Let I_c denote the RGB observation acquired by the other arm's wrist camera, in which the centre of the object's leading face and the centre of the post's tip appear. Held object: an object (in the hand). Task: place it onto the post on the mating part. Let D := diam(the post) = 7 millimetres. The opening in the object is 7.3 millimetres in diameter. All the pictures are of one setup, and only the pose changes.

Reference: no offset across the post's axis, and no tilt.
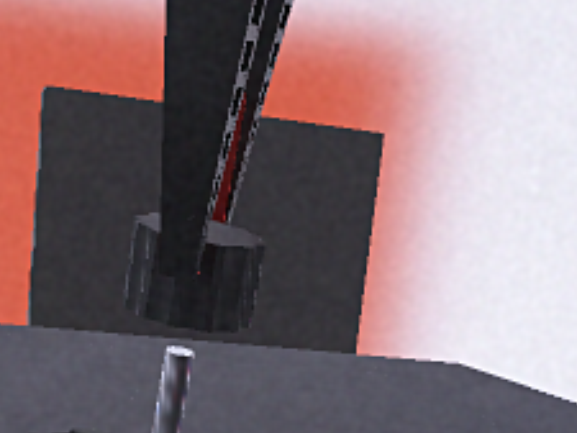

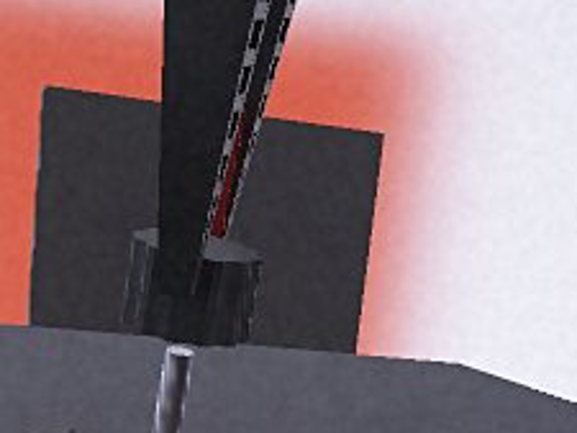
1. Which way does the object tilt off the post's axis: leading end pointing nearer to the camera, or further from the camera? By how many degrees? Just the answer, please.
0.0°
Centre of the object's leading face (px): (184, 327)
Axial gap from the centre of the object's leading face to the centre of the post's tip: 6 mm

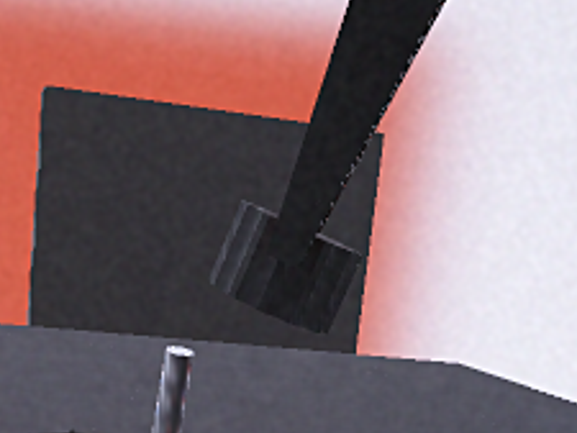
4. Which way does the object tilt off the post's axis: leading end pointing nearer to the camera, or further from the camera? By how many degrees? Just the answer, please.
6.2° nearer
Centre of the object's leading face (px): (268, 306)
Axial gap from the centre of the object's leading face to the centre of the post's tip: 15 mm

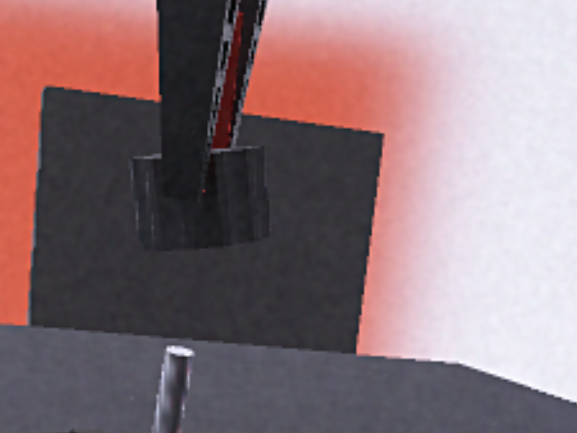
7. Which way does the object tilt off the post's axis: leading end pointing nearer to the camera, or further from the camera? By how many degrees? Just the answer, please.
4.7° nearer
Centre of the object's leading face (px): (205, 241)
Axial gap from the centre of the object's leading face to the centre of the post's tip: 28 mm

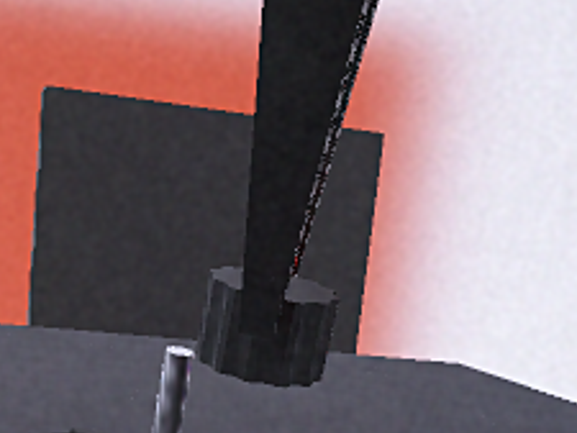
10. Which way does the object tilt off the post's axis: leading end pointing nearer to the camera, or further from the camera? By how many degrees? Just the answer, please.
0.0°
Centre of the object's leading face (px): (258, 365)
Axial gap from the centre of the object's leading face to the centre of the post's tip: 1 mm

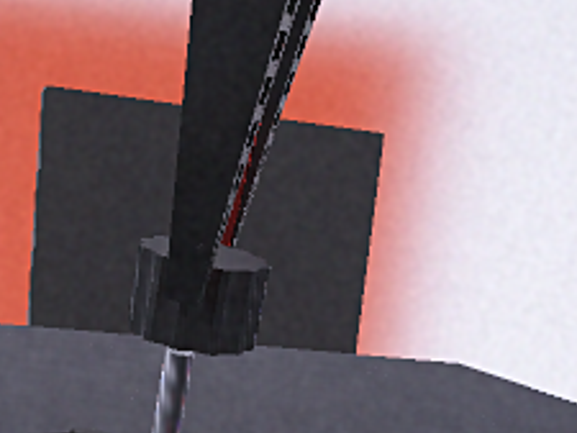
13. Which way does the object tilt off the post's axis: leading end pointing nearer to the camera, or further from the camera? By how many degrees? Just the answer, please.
0.0°
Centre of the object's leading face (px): (190, 334)
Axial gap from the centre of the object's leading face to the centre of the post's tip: 5 mm

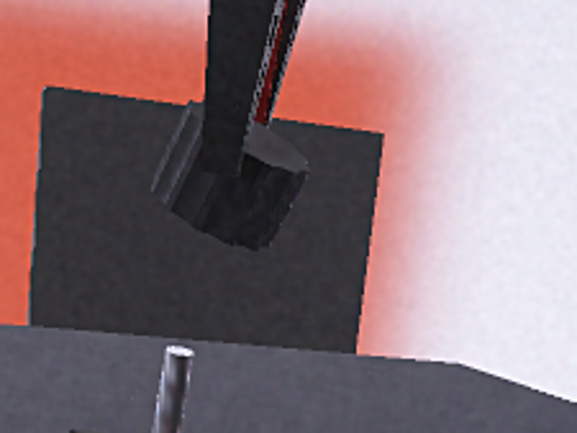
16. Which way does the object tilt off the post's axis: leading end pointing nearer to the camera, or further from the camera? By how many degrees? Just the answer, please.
9.4° further
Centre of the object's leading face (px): (211, 213)
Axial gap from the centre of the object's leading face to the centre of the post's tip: 34 mm

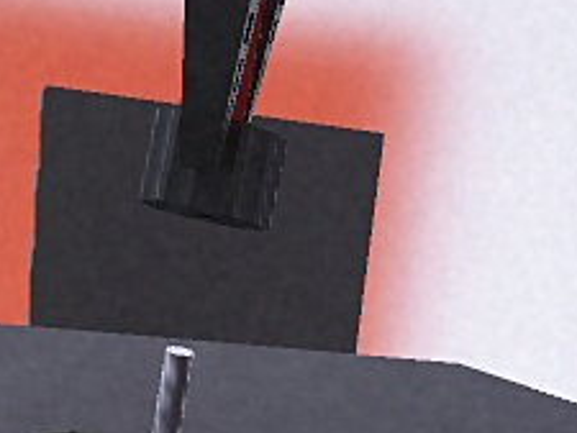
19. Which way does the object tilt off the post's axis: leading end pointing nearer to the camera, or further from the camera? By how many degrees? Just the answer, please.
14.4° nearer
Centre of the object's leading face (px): (203, 215)
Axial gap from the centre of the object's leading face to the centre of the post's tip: 34 mm
